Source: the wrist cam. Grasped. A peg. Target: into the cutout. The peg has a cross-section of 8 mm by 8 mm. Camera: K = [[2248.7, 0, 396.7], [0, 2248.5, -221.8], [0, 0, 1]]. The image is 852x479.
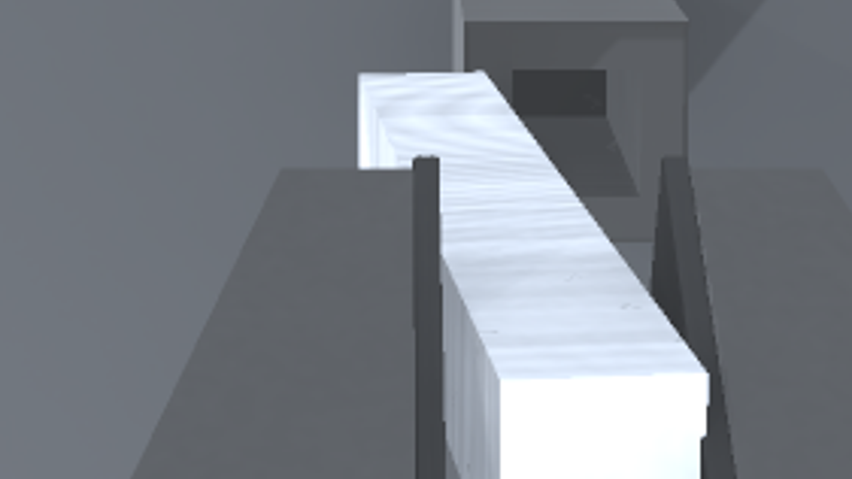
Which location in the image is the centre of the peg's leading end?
[421, 135]
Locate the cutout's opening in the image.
[576, 133]
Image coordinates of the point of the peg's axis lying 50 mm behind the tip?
[565, 407]
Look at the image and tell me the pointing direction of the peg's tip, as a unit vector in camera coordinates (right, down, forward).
[-0.11, -0.07, 0.99]
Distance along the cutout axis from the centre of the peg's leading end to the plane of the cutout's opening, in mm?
Hard to tell from nearly end-on: roughly 0 to 11 mm. A look from the side would help.
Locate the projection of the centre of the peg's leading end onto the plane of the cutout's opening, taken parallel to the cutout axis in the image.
[421, 127]
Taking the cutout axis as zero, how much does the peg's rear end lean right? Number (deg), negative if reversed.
6.3
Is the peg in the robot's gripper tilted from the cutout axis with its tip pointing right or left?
Left
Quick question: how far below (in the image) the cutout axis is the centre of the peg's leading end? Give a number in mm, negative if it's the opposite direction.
0
